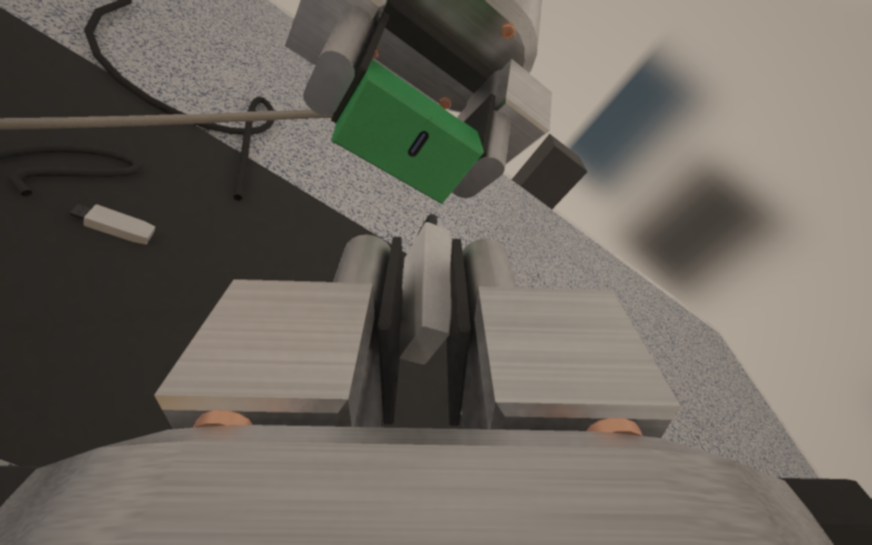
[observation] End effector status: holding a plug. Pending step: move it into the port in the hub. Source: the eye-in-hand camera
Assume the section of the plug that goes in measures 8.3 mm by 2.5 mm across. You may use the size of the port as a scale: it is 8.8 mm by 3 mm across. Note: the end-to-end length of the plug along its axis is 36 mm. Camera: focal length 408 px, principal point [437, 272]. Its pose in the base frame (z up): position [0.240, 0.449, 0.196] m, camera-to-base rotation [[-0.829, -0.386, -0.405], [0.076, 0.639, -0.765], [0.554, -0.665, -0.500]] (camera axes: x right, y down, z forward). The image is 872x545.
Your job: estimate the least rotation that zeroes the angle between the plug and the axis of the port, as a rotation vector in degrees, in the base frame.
[5, 0, 1]
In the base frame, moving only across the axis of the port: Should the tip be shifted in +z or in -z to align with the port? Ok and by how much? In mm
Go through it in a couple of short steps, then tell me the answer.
Move right ≈ -1.1 mm, along [-0.81, 0.02, 0.58]
Move away from the camera ≈ -8.5 mm, along [-0.58, -0.03, -0.81]
z: -1.1 × 0.58 + -8.5 × -0.81 = 6.2 mm
Answer: +z, 6.2 mm
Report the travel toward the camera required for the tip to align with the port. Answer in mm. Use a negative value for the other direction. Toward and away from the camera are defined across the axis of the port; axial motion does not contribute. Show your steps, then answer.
Tip at [427, 225], port at [418, 144]
Gap along the axis ≈ 28.4 mm
Pushed straight in, it lands at [423, 171]
Its miss has a component of 27.2 px away from the camera
Scale that way ≈ 3.2 px/mm
Offset = 27.2 / 3.2 = 8.5 mm
Answer: 8.5
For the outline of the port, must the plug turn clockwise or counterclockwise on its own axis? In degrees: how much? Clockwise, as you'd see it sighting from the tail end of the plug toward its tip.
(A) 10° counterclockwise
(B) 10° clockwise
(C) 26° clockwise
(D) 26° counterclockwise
B
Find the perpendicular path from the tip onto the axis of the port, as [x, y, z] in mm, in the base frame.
[5.8, 0.2, 6.3]
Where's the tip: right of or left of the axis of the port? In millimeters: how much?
right, 1.1 mm
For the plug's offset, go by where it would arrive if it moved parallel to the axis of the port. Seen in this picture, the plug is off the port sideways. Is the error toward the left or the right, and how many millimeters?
Toward the right, 1.1 mm
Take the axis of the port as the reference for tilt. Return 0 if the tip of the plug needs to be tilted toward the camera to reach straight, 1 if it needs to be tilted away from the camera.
1
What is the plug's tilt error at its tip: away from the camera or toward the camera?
The tip is off by 3° toward the camera.
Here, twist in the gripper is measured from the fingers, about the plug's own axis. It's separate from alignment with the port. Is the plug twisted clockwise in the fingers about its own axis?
yes
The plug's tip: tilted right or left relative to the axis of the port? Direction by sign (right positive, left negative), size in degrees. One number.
3
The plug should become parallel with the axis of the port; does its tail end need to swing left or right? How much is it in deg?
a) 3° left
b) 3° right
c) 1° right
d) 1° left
b
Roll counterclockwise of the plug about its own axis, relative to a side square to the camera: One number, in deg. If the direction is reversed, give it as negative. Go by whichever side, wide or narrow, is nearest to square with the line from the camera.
-23
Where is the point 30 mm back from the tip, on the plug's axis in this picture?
[424, 321]
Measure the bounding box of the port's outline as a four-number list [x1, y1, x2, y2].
[407, 130, 429, 157]
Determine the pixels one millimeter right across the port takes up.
3.5
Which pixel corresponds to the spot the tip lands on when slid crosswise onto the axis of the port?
[420, 196]
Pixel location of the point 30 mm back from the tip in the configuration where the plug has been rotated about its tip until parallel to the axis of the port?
[433, 315]
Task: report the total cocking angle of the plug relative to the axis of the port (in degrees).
5°
